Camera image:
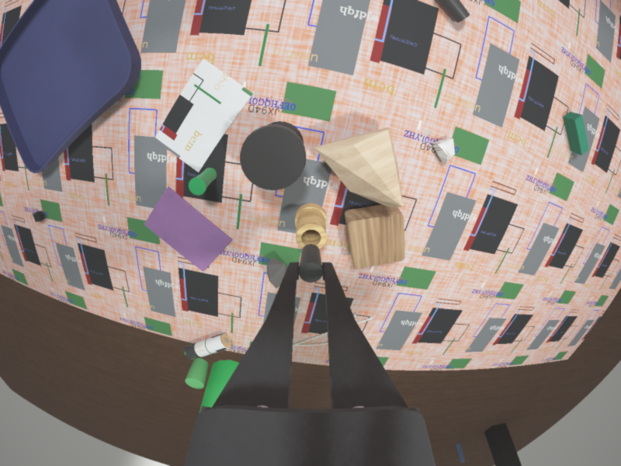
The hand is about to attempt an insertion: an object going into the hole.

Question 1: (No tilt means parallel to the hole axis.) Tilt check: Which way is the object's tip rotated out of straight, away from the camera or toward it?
The tip is rotated 3° away from the camera.
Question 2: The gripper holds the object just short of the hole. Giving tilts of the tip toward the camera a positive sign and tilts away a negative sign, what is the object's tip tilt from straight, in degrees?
-3°
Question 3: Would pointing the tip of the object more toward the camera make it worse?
No
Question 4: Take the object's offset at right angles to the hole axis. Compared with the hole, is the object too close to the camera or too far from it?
Too far
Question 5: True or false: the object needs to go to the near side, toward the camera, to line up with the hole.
True
